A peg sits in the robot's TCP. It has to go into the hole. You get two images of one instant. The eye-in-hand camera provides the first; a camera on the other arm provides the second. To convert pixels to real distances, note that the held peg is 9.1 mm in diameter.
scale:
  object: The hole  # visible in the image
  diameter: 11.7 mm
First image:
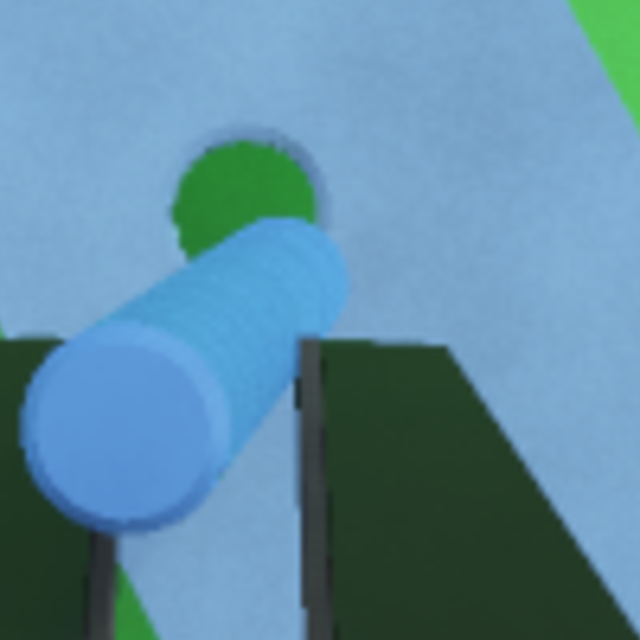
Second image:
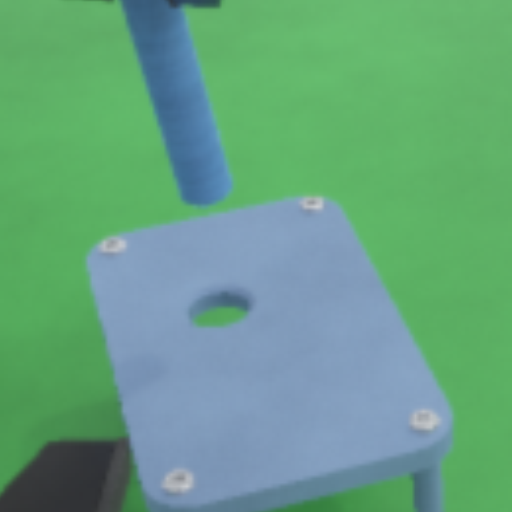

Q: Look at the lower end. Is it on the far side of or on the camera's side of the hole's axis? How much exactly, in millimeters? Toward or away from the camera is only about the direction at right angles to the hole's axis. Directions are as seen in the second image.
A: Camera's side, 7.6 mm
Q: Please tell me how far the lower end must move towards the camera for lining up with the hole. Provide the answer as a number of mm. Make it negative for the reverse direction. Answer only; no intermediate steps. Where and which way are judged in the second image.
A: -7.6
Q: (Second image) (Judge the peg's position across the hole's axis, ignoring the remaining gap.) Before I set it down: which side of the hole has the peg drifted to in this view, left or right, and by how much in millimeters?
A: Right, 1.1 millimeters
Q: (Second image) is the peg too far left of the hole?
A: no
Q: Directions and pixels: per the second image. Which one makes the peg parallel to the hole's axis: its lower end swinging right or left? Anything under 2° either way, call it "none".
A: Left
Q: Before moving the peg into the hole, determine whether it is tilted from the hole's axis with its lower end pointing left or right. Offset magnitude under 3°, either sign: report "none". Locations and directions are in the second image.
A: Right
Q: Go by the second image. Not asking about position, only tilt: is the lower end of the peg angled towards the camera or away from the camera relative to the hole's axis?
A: Away
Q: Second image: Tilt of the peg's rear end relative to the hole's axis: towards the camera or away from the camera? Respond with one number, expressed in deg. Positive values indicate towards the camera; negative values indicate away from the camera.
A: +5.2
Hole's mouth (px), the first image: (243, 210)
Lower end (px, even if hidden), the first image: (282, 282)
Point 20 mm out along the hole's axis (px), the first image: (233, 192)
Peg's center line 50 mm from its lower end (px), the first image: (190, 368)
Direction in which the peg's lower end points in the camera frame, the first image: [0.13, 0.03, 0.99]
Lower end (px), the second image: (207, 192)
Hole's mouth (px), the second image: (218, 305)
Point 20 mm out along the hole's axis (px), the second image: (204, 214)
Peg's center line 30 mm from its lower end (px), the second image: (163, 44)
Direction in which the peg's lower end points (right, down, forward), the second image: [0.15, 0.77, 0.62]
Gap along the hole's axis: 28.7 mm
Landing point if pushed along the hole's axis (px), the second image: (227, 328)
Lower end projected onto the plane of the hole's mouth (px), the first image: (290, 296)
